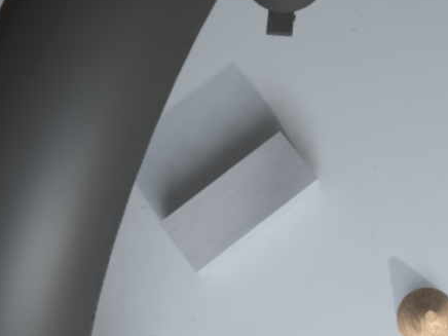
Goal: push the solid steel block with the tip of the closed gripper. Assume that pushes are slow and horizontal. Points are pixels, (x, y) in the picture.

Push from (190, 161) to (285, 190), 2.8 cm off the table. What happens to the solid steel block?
It slides, and turns clockwise by about 25° (seen from above).
